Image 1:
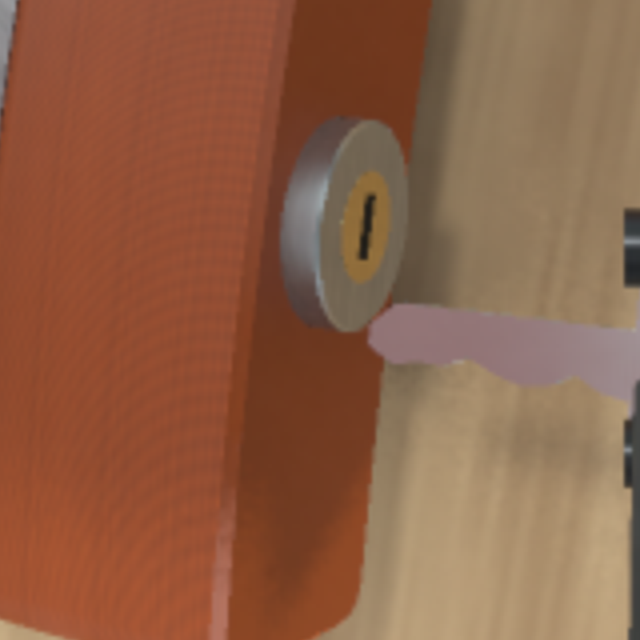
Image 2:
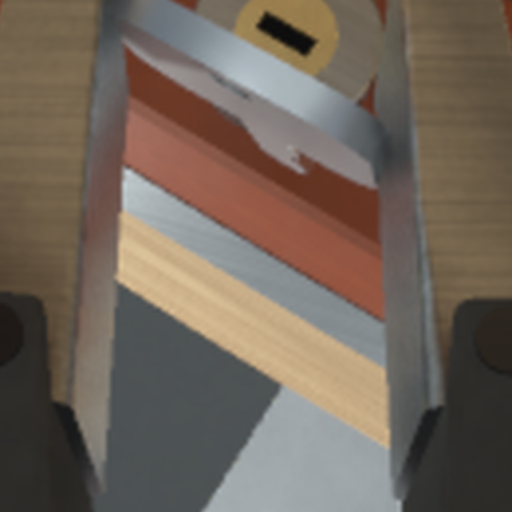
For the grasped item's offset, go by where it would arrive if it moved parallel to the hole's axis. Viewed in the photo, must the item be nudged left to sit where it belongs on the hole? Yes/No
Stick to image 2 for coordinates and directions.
Yes

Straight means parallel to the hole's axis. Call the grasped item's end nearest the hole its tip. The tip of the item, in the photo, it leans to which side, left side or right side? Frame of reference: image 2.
right

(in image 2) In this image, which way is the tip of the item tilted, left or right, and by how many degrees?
Right, 6 degrees

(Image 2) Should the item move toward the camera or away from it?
away

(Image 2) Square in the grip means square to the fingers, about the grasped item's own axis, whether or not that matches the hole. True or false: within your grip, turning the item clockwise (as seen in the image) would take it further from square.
True

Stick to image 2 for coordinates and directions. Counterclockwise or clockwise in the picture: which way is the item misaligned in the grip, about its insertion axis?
clockwise

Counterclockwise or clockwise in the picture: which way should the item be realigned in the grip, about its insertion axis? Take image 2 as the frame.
counterclockwise

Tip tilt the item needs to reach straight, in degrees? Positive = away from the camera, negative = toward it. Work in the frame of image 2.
-8°

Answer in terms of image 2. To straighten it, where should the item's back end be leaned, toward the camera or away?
It should be leaned away from the camera.

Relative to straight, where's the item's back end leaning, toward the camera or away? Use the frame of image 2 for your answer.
It's leaning toward the camera.
